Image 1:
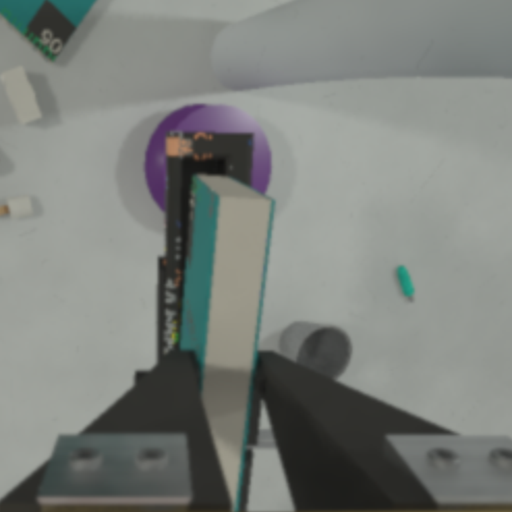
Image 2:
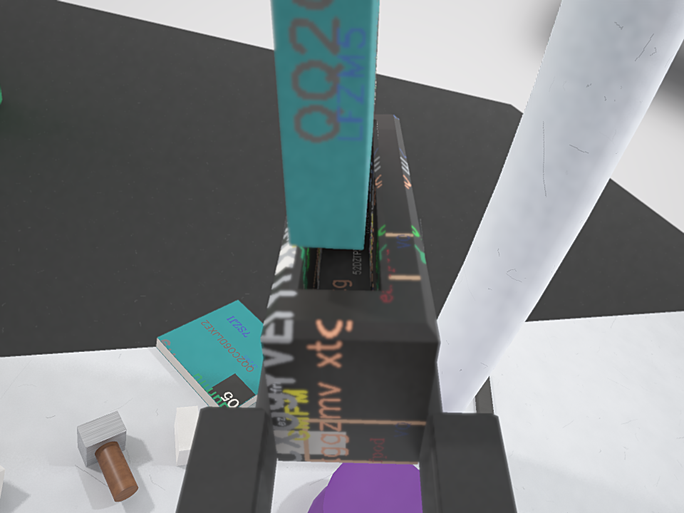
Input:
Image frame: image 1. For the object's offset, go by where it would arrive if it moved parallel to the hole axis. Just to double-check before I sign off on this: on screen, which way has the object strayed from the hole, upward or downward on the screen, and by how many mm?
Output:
Downward, 3.8 mm
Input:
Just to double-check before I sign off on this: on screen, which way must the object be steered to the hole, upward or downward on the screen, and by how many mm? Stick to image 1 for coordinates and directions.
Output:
Upward, 3.8 mm
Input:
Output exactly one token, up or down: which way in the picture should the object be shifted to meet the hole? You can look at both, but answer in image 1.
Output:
up
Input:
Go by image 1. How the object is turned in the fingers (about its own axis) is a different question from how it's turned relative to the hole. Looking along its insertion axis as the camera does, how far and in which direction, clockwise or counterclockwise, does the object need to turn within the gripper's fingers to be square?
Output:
It needs to turn 3° counterclockwise in the fingers.
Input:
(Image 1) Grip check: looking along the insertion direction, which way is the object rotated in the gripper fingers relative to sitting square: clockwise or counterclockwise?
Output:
Clockwise
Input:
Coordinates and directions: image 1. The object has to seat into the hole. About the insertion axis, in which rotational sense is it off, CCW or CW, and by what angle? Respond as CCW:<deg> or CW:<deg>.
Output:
CW:3
